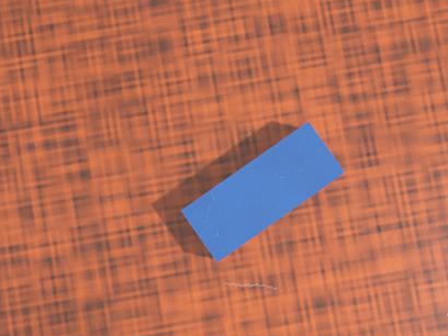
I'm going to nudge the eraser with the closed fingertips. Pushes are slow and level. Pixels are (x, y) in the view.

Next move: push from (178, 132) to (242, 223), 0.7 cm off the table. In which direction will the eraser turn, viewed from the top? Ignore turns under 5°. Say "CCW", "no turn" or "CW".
CCW

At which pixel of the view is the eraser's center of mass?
(263, 192)

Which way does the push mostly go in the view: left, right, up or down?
down
